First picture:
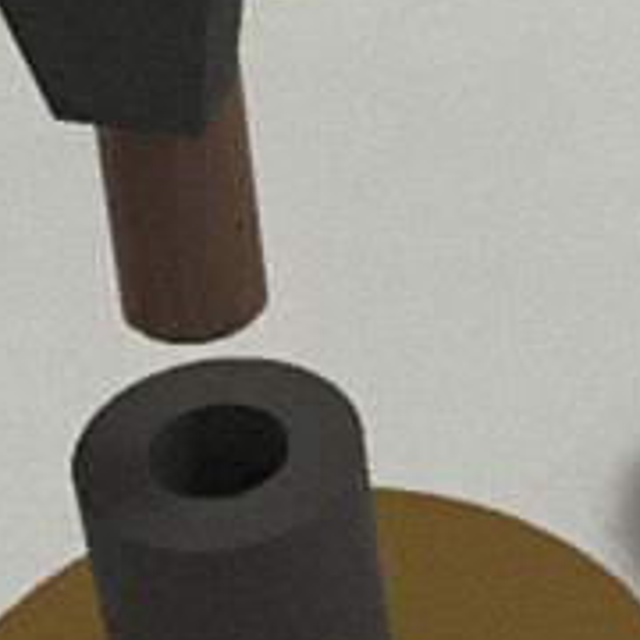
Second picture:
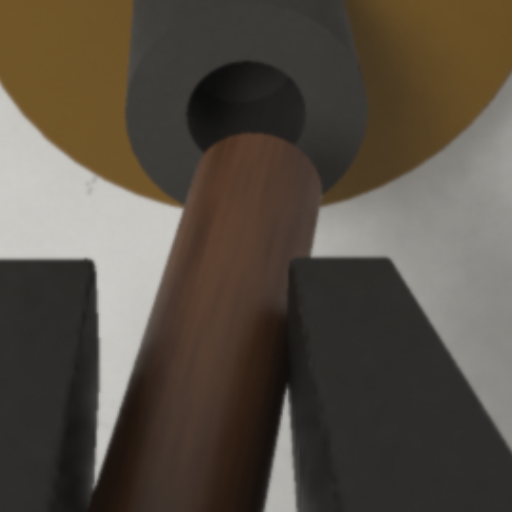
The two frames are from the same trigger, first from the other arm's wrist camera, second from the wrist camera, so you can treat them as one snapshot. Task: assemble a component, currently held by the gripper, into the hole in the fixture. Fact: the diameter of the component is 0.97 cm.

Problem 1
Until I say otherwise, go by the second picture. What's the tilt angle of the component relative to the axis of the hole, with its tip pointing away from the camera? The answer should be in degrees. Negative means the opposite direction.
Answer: -2

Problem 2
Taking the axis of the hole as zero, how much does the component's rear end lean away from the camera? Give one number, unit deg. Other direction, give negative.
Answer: 2

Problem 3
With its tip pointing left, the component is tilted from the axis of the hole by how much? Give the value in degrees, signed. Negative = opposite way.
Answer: -10

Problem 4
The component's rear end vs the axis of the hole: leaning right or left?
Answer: Left

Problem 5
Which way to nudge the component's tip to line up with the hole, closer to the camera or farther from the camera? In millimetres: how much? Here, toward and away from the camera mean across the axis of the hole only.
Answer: 0 mm

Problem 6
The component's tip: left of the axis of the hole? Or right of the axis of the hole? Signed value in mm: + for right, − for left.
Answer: 1
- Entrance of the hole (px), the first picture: (217, 450)
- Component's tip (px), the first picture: (197, 315)
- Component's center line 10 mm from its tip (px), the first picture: (178, 180)
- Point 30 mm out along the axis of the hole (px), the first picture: (156, 92)
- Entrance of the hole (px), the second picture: (246, 115)
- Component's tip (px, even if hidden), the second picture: (258, 182)
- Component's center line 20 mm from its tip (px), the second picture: (218, 343)
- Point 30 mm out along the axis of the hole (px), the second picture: (262, 317)
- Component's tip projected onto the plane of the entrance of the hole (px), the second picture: (252, 110)
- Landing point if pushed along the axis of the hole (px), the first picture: (221, 456)
